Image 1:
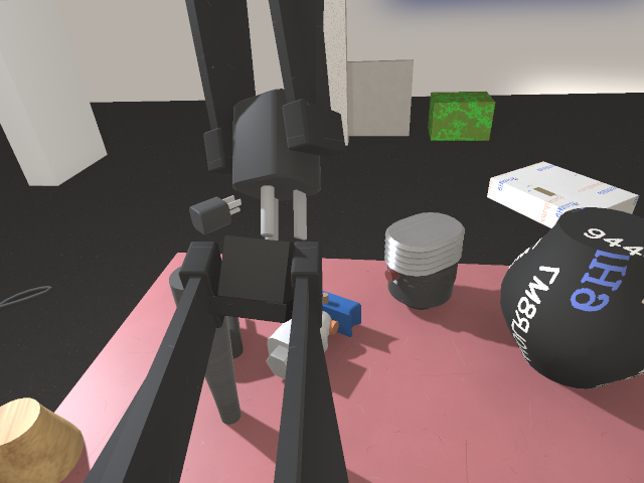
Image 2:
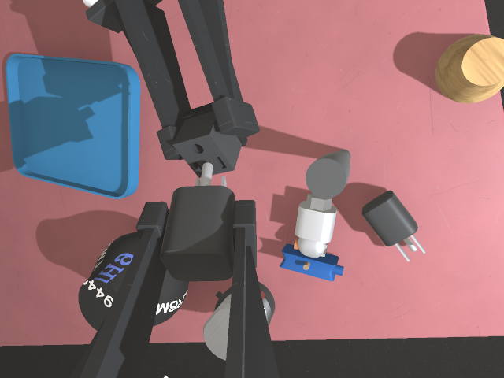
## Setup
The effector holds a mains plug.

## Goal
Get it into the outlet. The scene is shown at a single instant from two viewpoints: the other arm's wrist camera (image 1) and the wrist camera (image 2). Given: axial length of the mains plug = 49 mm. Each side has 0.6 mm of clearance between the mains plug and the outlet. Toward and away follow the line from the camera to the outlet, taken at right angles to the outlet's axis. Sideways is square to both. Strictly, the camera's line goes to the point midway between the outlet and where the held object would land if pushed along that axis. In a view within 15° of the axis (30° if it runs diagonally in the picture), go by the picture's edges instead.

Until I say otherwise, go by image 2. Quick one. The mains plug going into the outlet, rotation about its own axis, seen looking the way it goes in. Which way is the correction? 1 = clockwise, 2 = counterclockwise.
2
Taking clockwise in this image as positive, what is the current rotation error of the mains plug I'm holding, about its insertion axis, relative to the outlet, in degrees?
+22°
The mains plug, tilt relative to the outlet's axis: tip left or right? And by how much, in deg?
left, 10°
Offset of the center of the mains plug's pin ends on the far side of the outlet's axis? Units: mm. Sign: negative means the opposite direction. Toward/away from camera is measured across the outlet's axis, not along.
7.1
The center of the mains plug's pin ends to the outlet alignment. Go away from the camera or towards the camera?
towards
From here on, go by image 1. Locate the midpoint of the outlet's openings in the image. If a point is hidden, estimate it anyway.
(266, 241)
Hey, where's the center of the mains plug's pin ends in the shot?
(277, 238)
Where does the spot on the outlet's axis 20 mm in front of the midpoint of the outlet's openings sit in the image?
(273, 182)
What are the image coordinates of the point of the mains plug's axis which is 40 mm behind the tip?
(277, 133)
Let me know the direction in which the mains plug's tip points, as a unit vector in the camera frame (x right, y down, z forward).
[0.02, 0.98, -0.17]
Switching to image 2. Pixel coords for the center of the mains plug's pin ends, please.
(210, 173)
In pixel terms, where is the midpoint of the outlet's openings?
(203, 157)
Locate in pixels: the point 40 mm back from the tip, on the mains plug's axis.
(201, 247)
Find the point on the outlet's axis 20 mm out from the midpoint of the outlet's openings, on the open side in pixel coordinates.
(191, 189)
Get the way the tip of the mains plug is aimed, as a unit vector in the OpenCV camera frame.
[0.01, -0.78, 0.63]
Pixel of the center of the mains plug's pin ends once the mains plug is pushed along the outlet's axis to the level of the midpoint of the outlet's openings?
(210, 171)
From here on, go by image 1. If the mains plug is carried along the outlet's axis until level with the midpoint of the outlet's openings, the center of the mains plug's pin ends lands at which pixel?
(277, 243)
